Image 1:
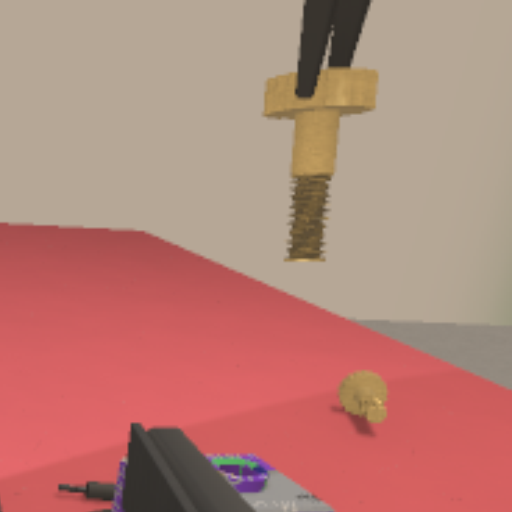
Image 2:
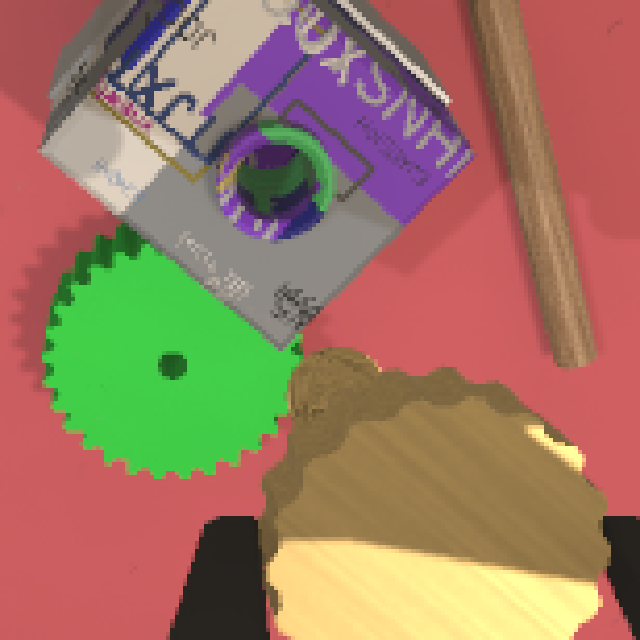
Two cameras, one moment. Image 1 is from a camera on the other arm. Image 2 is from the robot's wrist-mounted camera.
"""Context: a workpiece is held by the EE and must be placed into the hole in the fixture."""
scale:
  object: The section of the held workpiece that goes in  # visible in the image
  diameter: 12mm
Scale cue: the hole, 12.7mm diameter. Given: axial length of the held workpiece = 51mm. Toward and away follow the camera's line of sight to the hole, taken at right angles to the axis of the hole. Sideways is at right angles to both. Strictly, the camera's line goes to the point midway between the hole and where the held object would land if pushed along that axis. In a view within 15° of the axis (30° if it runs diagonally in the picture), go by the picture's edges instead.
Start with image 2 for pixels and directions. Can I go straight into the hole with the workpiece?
Not yet. Swing the workpiece's back end 6 degrees left and 8 degrees away from the camera, pivoting on its tip. Move the workpiece 2 mm left and 4 mm toward the camera. Then slide it straight in.
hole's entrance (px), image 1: (239, 467)
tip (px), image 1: (304, 261)
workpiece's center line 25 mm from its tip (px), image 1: (312, 173)
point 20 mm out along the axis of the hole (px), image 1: (253, 409)
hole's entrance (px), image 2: (276, 185)
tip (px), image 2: (335, 393)
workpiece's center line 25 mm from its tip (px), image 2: (378, 463)
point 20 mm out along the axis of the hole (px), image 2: (284, 228)
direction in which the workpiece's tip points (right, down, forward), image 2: [-0.08, -0.31, 0.95]
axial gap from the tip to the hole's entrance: 67 mm
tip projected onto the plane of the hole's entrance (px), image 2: (296, 208)
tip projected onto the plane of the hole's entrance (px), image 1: (253, 468)

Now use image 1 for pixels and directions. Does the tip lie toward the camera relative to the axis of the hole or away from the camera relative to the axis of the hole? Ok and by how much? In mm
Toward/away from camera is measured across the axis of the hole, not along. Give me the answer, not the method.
away, 2 mm

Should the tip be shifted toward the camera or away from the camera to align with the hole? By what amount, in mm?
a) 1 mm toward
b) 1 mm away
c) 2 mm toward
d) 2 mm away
c

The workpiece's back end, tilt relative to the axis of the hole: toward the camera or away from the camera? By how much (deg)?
away, 6 degrees
